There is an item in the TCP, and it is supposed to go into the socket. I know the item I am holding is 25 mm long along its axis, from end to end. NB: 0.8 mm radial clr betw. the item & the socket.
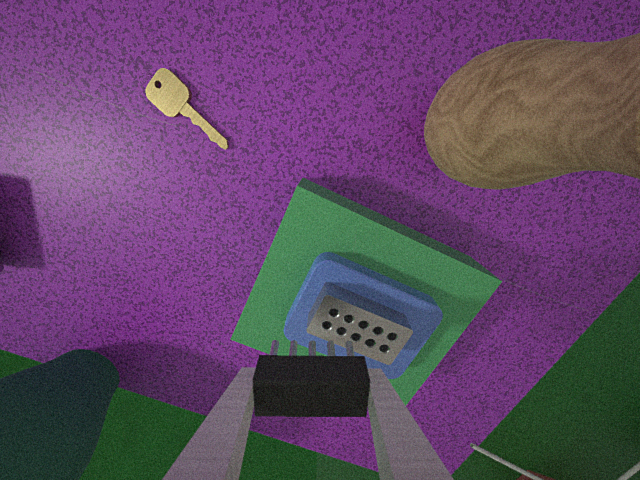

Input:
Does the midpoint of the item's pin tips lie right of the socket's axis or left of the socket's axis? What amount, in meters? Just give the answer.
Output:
0.023 m left
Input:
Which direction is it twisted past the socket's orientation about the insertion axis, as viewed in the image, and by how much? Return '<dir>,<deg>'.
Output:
counterclockwise,23.5
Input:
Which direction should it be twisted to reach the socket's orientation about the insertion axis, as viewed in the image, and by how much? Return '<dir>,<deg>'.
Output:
clockwise,23.5
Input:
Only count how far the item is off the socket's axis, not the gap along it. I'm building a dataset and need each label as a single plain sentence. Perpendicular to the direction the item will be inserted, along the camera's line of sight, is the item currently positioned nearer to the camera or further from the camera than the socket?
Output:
It is positioned nearer to the camera.
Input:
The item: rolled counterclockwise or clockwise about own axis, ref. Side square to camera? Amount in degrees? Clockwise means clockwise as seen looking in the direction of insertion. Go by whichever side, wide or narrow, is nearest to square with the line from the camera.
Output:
0.0 deg
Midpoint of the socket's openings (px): (359, 331)
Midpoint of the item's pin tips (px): (312, 350)
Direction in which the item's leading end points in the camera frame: [-0.01, -0.33, 0.94]
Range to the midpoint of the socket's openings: 14.4 cm
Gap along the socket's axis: 0.015 m
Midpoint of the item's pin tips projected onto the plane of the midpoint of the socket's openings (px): (313, 329)
